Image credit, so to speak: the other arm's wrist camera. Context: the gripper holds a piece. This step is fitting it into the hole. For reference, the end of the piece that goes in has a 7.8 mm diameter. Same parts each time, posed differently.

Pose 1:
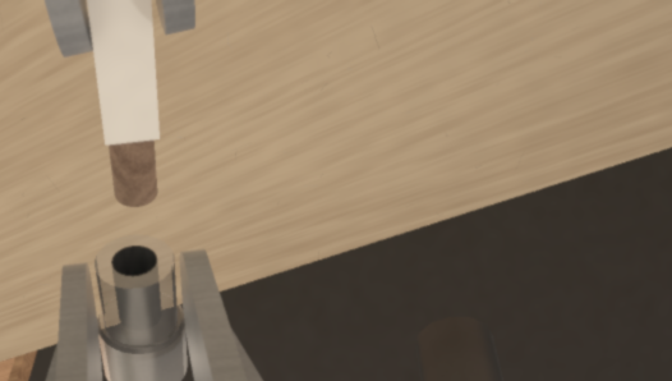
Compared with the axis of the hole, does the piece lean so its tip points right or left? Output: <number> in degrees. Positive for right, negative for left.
0
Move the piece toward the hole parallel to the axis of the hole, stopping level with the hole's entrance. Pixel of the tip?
(141, 248)

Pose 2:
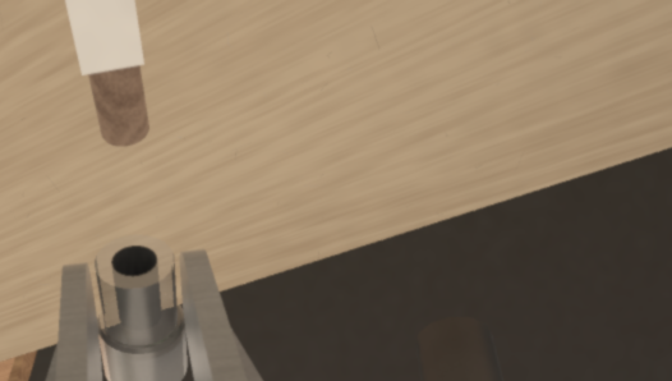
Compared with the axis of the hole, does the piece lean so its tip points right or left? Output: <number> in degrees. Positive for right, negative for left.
+4
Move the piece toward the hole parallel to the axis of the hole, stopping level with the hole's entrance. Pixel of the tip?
(139, 265)

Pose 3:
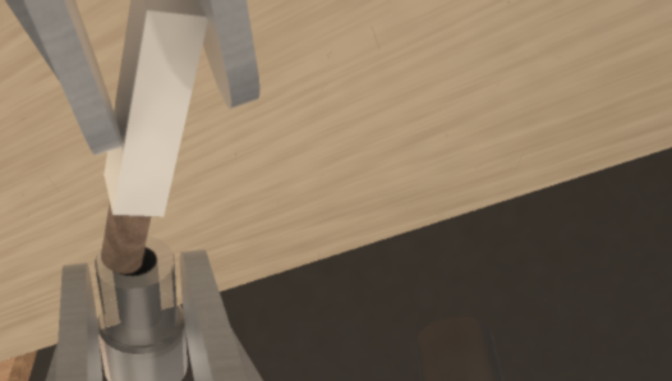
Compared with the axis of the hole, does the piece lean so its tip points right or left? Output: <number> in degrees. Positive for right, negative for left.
-14
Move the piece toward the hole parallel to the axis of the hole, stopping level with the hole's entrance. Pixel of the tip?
(121, 264)

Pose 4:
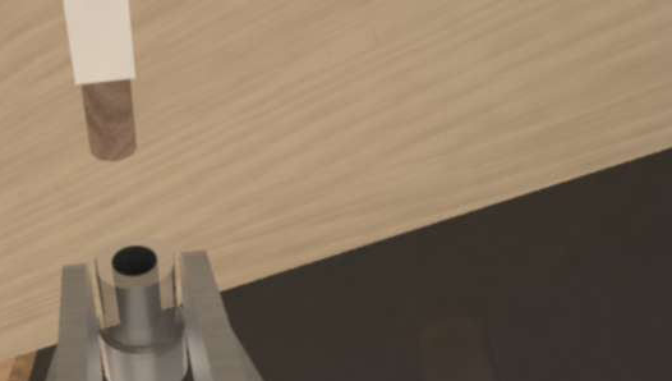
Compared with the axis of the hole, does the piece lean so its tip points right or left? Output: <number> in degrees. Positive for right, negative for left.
0
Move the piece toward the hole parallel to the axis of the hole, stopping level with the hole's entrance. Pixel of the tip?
(126, 259)

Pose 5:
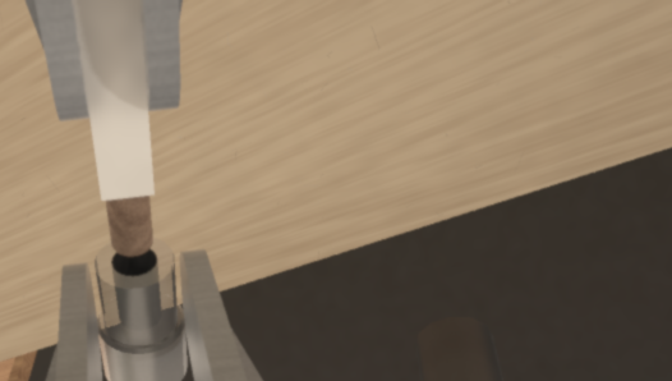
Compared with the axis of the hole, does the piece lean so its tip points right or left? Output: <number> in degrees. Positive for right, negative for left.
0
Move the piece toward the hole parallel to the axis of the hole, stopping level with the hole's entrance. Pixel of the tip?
(134, 260)

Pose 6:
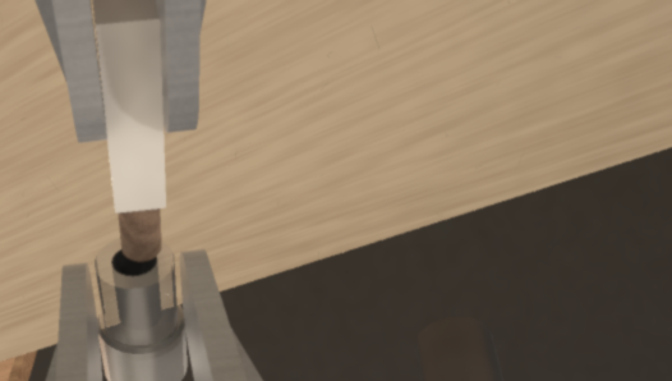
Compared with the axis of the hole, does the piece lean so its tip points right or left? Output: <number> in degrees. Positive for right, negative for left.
-1
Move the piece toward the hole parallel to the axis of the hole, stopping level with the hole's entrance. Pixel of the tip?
(141, 249)

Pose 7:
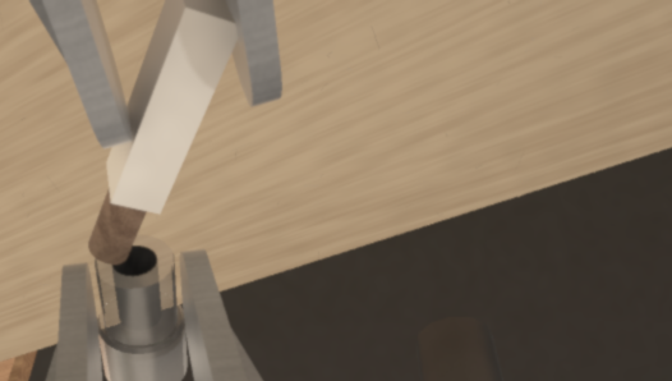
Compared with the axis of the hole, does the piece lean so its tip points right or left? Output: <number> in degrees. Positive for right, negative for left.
-23
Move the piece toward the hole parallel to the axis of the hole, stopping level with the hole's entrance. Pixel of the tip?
(109, 262)

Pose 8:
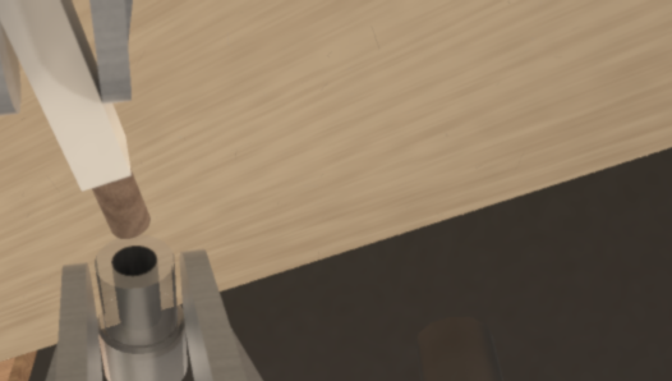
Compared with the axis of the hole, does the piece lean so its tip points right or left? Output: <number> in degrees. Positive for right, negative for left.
+14
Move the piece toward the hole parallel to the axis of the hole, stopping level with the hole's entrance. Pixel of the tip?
(133, 248)
